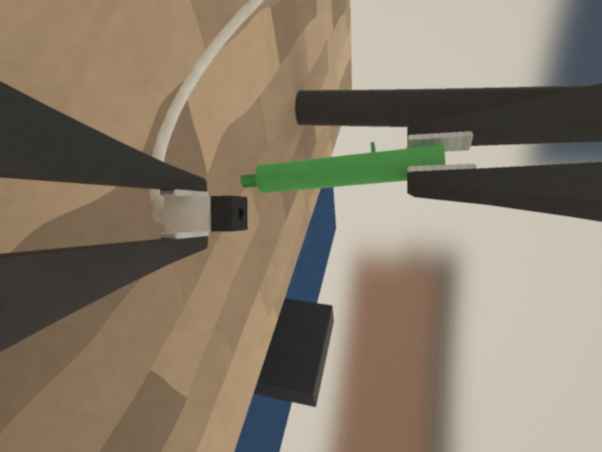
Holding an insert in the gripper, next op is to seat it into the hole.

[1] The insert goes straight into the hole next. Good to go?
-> No. Tilt the insert's back end 3° toward the bottom of the picture, pivoting on its leading end. Turn it 12° anticlockwise, as seen from its back end. Shift the insert 10 mm toward the bottom of the picture and 1 mm nearer to the camera. Then push it straight in.
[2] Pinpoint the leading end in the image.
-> x=242, y=181
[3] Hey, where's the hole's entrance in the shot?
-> x=240, y=213
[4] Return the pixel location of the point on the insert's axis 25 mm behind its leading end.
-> x=321, y=173
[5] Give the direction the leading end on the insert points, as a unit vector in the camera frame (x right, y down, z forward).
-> [-0.96, 0.06, 0.27]
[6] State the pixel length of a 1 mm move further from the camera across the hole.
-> 1.4
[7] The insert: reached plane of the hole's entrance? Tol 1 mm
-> yes
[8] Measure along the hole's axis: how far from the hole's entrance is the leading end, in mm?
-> 0 mm
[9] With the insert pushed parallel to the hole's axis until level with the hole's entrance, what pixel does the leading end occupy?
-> x=241, y=181
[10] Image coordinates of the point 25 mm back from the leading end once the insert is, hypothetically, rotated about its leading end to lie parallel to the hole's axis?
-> x=321, y=178
